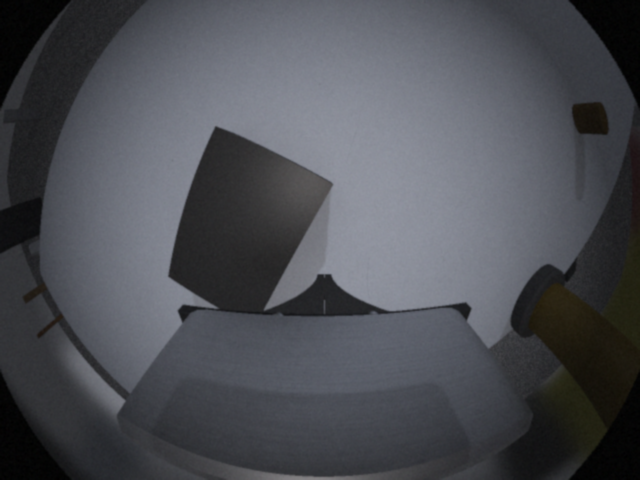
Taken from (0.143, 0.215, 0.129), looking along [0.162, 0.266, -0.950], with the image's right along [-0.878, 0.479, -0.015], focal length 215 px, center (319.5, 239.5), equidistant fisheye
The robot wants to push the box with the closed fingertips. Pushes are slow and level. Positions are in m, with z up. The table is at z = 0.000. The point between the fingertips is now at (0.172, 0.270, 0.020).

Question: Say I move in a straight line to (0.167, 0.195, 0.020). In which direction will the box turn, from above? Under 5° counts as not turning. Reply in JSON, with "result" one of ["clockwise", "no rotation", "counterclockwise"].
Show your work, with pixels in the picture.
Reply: The push goes from (324, 283) to (263, 162).
In the picture, it goes mostly up.
The center of mass is at (239, 231). Projected to the push's height, it's at (235, 235).
The push's line passes right of the center of mass.
Pushing up, right of the center of mass, turns it counterclockwise.
Answer: {"result": "counterclockwise"}
